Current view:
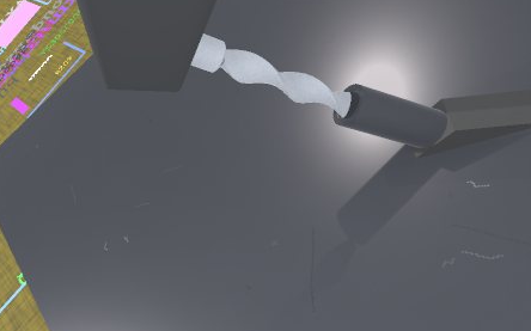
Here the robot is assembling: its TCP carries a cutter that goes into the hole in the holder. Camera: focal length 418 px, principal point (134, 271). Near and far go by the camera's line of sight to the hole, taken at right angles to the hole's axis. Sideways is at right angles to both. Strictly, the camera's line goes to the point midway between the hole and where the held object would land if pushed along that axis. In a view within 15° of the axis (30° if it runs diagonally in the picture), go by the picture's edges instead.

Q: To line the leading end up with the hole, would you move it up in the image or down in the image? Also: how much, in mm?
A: 0.1 mm up
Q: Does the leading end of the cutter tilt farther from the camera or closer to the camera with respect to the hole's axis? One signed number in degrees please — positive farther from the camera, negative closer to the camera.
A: 3.6
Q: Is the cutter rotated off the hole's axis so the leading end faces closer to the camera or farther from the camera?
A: Farther
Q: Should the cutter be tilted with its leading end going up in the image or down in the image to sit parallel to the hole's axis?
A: Up
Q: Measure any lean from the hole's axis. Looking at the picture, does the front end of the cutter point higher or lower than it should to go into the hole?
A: lower
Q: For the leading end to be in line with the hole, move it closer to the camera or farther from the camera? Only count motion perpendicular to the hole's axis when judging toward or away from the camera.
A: Farther
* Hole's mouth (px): (347, 105)
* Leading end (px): (345, 104)
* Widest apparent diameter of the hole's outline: 32 px
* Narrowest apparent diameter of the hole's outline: 17 px
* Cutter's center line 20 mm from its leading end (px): (283, 81)
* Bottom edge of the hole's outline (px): (341, 119)
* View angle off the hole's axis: 53.9°
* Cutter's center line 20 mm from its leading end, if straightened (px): (279, 85)
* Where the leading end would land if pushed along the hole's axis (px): (355, 107)
